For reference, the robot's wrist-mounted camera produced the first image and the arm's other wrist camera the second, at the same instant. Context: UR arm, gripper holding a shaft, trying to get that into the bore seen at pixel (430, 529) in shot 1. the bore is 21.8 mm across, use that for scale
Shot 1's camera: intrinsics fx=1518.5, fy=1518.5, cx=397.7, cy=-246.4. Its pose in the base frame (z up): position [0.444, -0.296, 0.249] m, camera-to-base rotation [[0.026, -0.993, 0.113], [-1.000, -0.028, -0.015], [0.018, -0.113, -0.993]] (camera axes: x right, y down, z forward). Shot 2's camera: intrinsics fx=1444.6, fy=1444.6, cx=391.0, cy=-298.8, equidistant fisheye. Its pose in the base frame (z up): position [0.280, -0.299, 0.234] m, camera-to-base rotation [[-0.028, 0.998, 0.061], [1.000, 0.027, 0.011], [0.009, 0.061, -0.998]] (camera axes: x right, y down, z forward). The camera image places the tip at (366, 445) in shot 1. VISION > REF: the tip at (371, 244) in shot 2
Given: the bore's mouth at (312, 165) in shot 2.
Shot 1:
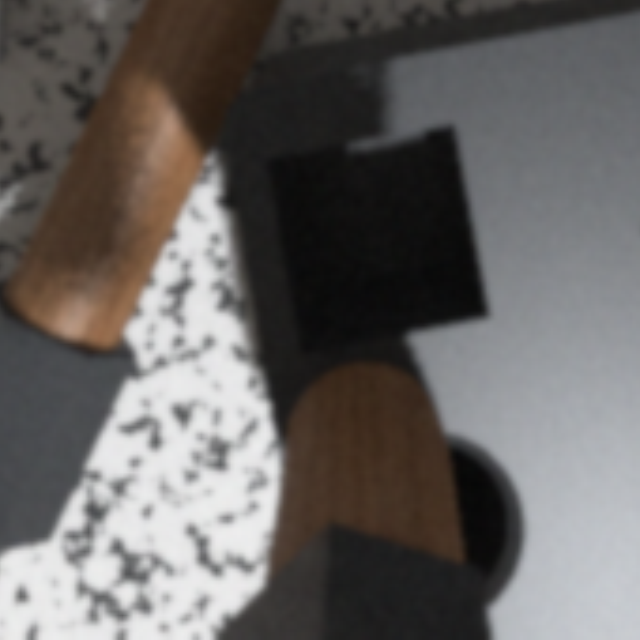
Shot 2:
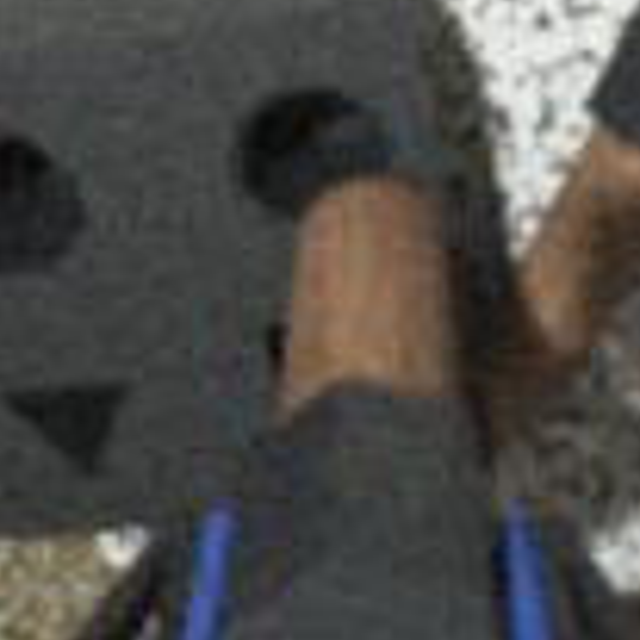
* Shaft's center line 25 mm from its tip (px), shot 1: (365, 516)
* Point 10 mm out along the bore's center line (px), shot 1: (433, 560)
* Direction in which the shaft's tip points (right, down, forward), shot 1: [-0.02, 0.11, 0.99]
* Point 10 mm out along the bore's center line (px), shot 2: (309, 191)
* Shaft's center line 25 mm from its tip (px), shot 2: (370, 321)
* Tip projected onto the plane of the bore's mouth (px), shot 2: (371, 237)
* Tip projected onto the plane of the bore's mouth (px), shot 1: (366, 438)
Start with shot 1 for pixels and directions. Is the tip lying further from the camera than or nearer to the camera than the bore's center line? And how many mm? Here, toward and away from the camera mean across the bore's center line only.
12.3 mm nearer
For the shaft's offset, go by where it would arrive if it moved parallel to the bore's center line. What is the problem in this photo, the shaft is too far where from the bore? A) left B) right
A
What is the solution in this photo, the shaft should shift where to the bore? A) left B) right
B
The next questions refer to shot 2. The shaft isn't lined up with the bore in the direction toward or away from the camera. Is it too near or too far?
Too far
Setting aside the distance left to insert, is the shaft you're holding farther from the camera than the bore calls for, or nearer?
Farther
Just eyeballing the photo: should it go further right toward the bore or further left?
It should go further left.
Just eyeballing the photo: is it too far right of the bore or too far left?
It's too far right.
